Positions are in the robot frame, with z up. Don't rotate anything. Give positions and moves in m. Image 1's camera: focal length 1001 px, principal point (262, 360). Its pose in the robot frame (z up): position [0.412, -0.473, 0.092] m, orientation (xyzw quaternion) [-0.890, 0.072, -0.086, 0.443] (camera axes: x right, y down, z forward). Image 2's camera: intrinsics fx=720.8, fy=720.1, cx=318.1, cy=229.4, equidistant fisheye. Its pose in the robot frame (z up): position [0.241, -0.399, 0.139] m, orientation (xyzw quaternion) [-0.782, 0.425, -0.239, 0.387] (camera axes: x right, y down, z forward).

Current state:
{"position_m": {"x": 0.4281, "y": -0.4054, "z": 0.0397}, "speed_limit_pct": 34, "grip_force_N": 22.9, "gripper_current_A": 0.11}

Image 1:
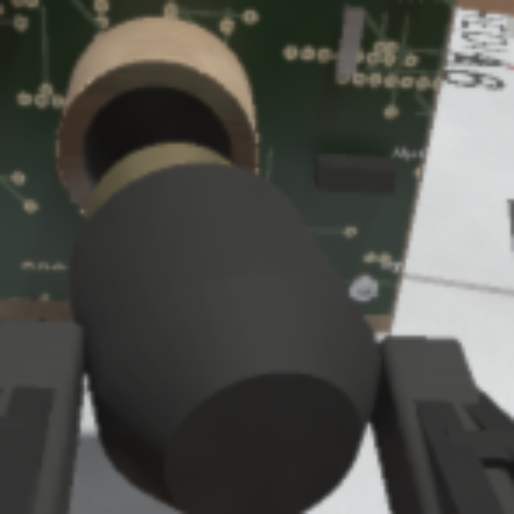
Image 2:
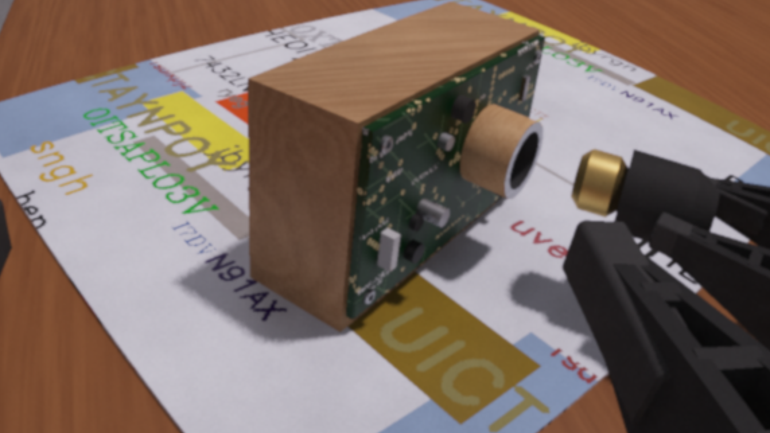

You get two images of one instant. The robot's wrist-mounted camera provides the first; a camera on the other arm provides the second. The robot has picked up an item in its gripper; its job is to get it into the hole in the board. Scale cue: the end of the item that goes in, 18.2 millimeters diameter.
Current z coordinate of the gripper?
0.0397 m
